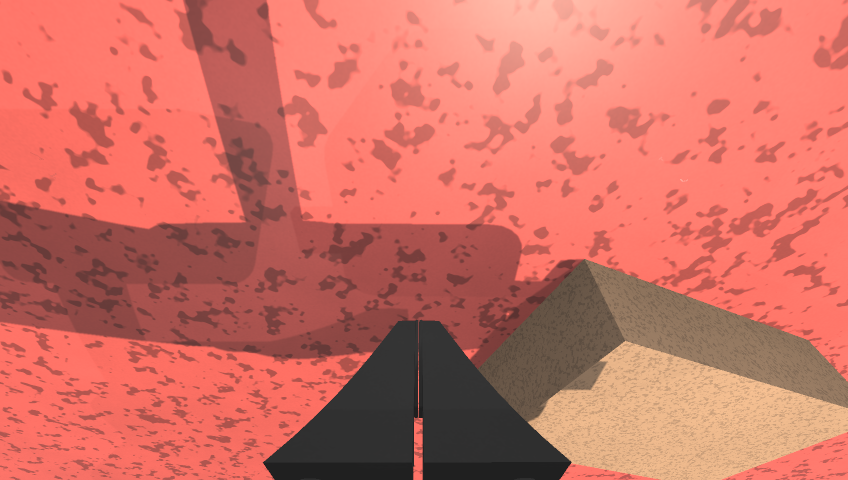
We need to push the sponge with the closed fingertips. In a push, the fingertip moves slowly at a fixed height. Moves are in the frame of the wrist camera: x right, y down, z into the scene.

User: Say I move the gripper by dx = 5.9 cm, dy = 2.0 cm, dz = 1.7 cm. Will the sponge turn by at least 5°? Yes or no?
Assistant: No
